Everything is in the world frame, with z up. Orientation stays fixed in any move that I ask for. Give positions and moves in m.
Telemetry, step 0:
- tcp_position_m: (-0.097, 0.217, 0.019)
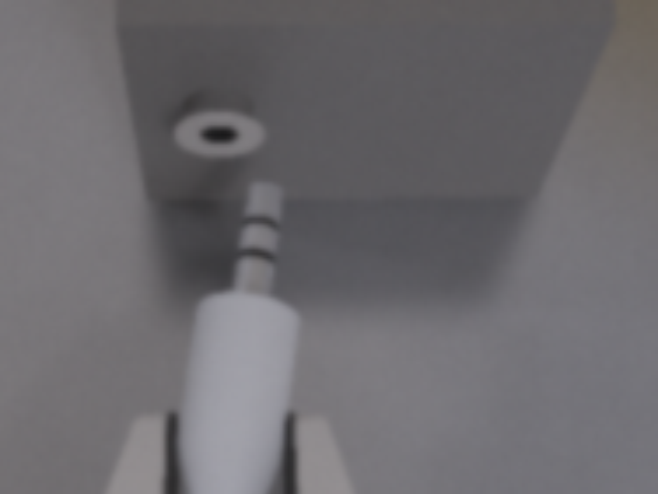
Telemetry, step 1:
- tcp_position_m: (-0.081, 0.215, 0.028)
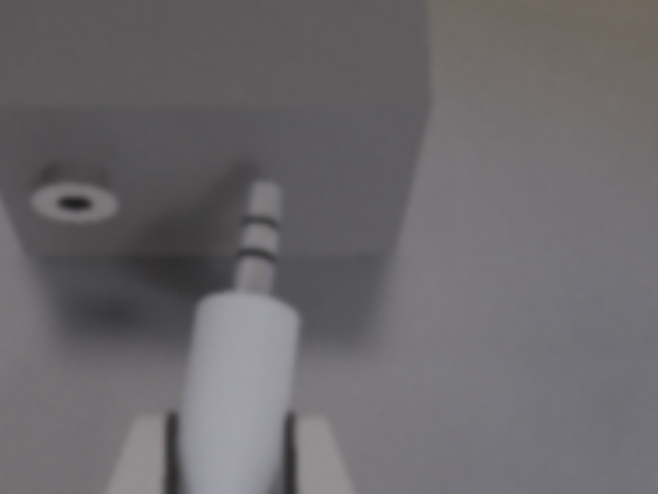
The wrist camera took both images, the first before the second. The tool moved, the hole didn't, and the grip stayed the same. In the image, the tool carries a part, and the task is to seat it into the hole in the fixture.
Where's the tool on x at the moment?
-0.081 m

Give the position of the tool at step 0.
(-0.097, 0.217, 0.019)

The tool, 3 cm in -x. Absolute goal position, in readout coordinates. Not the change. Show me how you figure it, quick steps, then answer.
Now at (-0.081, 0.215, 0.028)
Move by (-0.030, 0.000, 0.000)
x: -0.081 - 0.030 = -0.111
y: 0.215 + 0.000 = 0.215
z: 0.028 + 0.000 = 0.028
Answer: (-0.111, 0.215, 0.028)
